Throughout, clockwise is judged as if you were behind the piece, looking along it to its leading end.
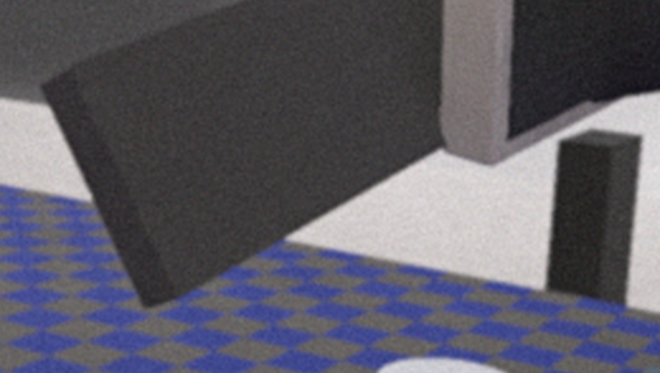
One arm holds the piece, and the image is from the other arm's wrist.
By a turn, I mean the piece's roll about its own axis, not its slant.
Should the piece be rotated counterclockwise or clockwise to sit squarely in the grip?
counterclockwise

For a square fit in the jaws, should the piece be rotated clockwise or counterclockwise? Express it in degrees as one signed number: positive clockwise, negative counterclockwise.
-31
